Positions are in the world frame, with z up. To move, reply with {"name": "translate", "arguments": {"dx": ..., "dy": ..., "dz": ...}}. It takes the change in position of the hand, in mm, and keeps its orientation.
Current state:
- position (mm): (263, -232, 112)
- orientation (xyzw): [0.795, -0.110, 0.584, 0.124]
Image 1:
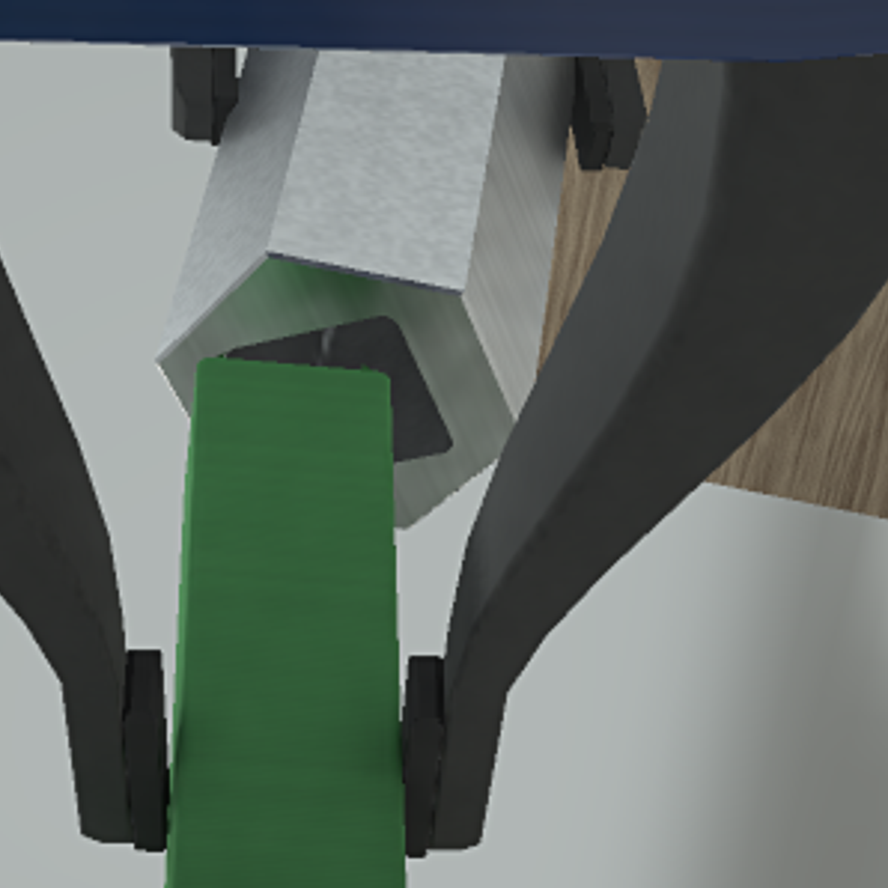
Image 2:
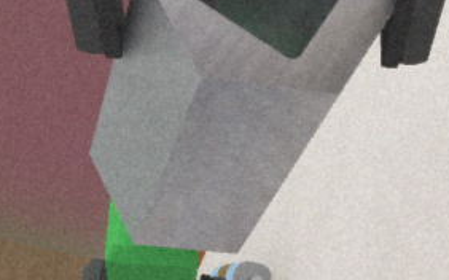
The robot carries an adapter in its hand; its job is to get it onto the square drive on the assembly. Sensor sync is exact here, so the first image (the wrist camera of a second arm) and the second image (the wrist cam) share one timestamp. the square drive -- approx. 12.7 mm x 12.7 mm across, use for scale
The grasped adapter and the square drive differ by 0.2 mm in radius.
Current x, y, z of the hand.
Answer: (263, -232, 112)
